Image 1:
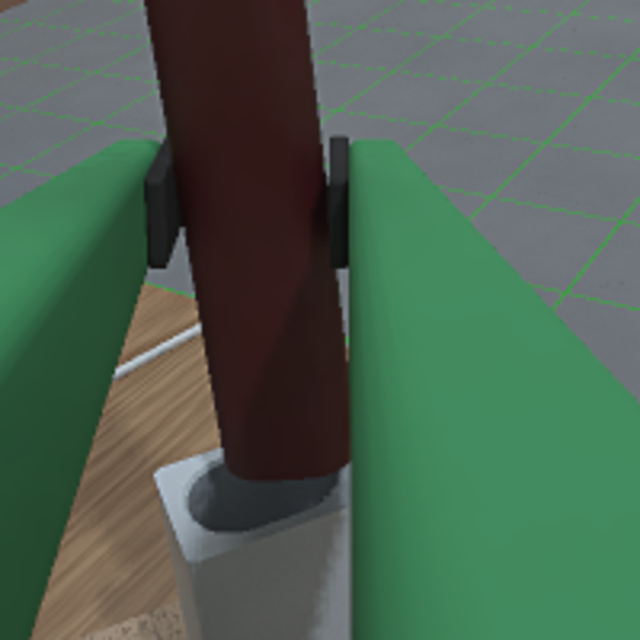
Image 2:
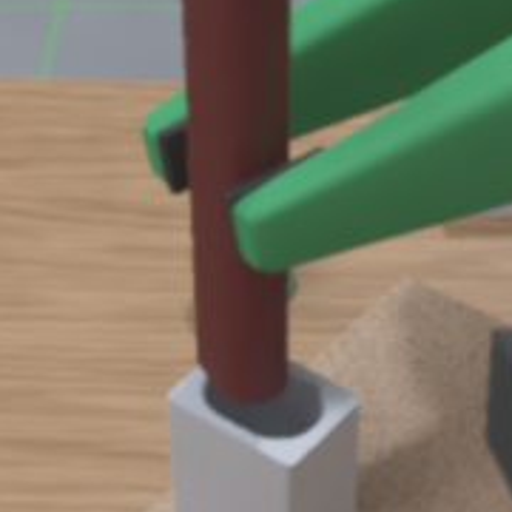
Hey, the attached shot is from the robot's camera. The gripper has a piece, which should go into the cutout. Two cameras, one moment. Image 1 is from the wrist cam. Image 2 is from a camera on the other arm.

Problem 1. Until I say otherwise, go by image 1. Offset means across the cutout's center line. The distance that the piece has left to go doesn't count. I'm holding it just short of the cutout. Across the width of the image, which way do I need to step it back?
To the left.

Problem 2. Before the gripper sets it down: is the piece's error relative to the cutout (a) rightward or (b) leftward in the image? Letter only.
a

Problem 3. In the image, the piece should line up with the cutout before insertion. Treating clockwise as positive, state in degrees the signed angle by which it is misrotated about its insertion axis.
+23°

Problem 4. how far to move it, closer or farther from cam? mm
closer, 0.8 mm

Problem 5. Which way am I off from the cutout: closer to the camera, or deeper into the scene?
Deeper into the scene.

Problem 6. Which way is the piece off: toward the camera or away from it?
Away from the camera, 0.8 mm.
